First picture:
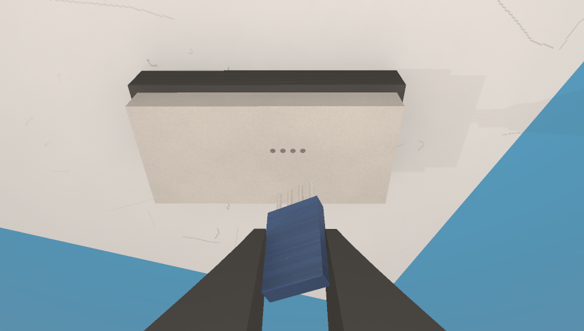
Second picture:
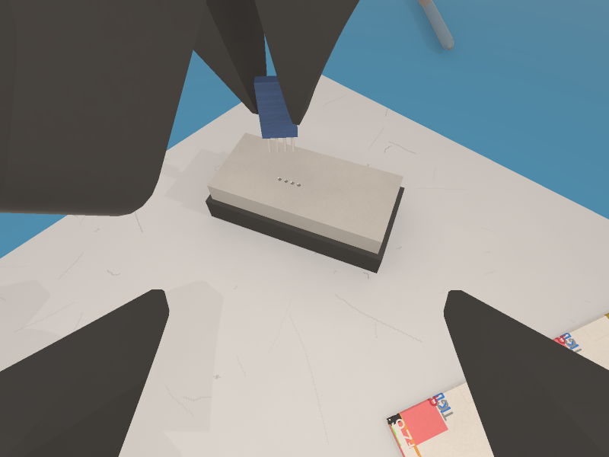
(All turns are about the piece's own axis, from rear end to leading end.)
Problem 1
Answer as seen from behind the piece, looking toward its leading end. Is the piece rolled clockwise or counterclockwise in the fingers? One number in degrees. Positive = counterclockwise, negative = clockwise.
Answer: 25.2
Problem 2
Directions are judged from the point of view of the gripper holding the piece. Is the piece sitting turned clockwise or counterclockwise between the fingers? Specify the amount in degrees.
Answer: 25.2° counterclockwise
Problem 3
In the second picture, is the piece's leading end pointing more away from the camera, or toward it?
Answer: away
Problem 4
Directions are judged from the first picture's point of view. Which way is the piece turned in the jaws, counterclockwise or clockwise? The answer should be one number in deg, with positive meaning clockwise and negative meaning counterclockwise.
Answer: -25.2
